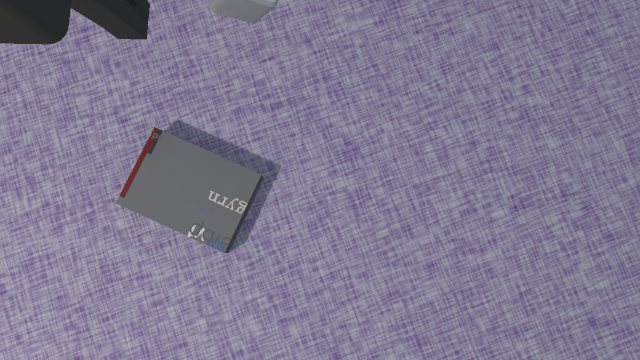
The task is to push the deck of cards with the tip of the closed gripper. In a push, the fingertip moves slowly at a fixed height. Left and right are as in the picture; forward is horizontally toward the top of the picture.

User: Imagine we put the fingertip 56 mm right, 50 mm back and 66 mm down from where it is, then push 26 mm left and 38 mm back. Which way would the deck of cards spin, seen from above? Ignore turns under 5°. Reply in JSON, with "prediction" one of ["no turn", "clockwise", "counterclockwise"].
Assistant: {"prediction": "no turn"}
